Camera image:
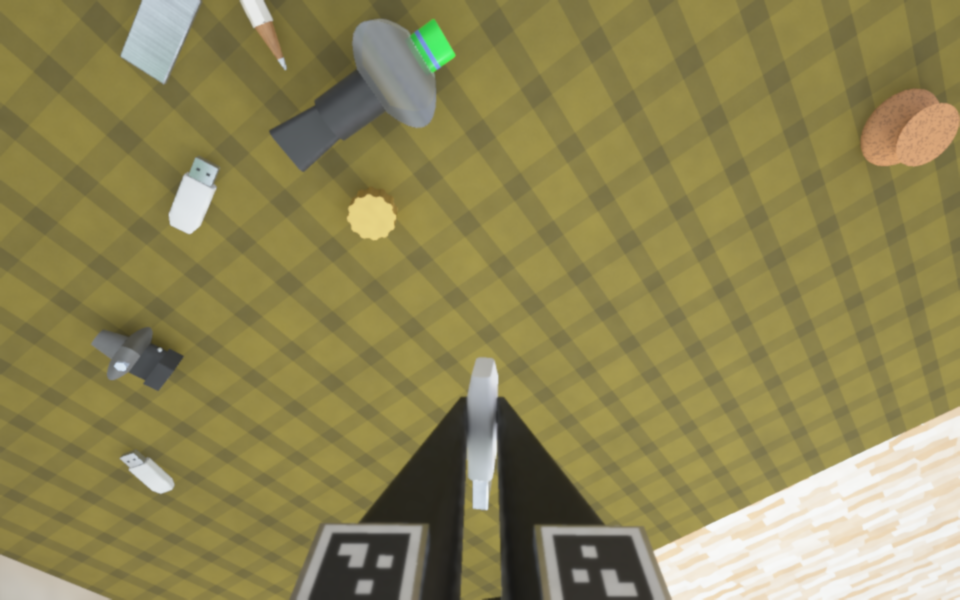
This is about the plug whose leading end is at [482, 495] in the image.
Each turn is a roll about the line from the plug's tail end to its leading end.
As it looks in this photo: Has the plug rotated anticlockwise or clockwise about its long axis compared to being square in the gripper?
clockwise
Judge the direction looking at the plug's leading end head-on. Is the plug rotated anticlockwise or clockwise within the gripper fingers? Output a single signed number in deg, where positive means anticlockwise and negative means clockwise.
7
